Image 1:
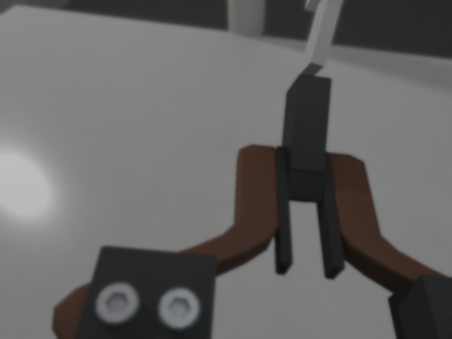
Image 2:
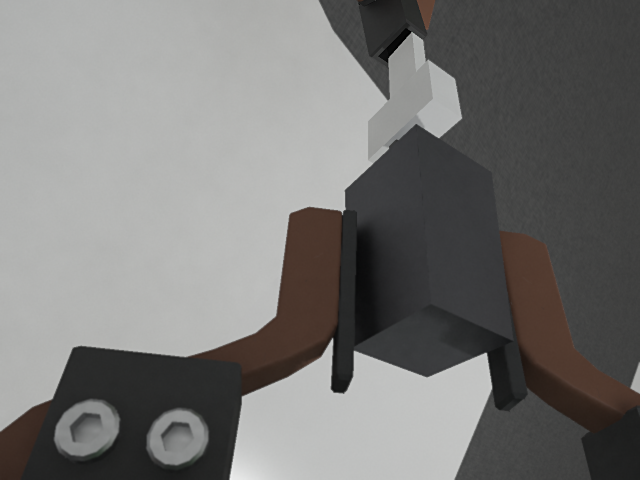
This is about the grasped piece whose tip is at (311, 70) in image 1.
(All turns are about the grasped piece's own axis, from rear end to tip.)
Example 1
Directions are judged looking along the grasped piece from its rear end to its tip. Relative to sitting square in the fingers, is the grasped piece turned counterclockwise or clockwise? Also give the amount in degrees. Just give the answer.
27 degrees clockwise

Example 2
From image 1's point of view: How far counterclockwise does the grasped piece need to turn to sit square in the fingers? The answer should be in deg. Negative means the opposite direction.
-27

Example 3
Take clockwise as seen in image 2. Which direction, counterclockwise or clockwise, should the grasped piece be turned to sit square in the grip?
counterclockwise

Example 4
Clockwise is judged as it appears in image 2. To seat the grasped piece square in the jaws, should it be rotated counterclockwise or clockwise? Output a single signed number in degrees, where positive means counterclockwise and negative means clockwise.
27
